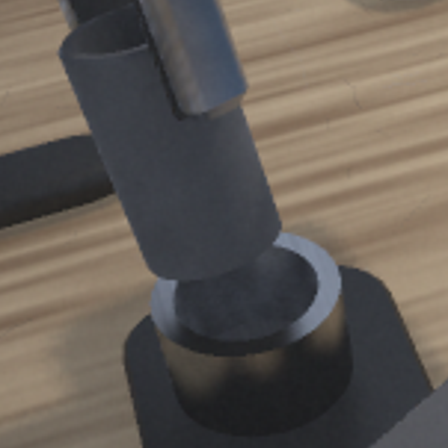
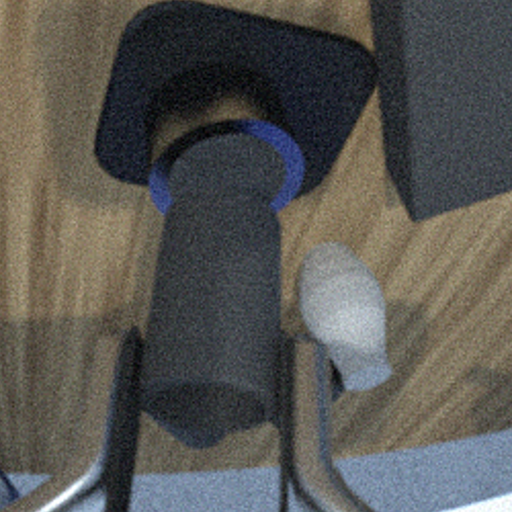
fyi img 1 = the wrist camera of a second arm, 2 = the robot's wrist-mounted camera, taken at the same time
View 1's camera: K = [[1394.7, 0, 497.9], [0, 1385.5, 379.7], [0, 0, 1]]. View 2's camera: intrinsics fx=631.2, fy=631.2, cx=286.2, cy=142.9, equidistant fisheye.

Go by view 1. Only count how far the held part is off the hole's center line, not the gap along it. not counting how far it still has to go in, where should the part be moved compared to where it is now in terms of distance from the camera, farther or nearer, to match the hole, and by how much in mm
nearer, 1.3 mm

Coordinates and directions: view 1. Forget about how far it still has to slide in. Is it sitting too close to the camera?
No

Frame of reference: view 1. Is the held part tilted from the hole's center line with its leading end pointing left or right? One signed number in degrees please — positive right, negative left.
7

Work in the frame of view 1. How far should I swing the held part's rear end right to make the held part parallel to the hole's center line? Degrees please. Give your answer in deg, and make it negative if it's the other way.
7

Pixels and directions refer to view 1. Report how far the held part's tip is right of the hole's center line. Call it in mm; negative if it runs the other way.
-2.7

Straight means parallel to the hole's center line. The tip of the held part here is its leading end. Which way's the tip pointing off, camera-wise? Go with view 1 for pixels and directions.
Toward the camera.
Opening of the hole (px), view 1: [245, 290]
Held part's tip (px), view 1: [213, 241]
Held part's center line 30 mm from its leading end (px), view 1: [135, 35]
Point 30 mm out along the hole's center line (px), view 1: [205, 110]
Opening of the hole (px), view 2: [227, 180]
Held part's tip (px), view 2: [222, 227]
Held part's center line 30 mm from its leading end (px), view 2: [208, 401]
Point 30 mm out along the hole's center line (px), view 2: [264, 331]
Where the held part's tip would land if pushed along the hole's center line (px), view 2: [214, 190]
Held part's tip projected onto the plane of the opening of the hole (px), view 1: [225, 288]
